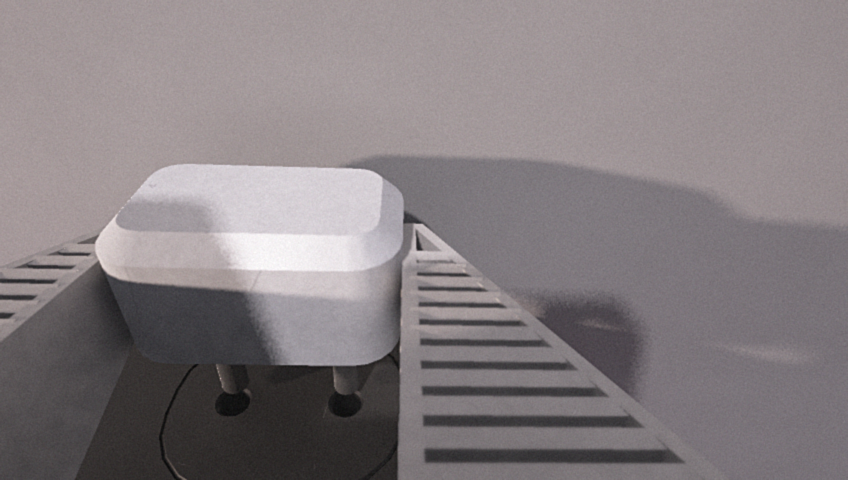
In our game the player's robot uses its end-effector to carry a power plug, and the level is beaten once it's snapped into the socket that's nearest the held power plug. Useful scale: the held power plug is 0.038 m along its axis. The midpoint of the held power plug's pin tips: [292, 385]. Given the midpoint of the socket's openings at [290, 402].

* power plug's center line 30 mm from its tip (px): [268, 247]
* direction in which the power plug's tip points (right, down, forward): [-0.04, 0.81, 0.59]
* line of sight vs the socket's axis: 37°
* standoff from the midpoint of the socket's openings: 0.14 cm
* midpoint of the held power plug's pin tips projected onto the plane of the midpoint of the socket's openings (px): [293, 390]
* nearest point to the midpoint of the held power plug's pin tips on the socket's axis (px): [289, 397]

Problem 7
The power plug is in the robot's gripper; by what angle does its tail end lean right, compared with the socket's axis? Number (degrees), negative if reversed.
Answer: 0

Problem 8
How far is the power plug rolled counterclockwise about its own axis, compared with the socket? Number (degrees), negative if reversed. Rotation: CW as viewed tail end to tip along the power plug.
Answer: 0

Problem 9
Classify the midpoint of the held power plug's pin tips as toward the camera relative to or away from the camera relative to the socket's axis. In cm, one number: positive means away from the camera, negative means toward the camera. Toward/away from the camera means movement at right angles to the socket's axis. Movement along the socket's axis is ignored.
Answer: 0.22

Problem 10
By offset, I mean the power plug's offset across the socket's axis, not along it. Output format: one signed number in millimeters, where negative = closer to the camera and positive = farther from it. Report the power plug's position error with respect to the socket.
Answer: 2.2
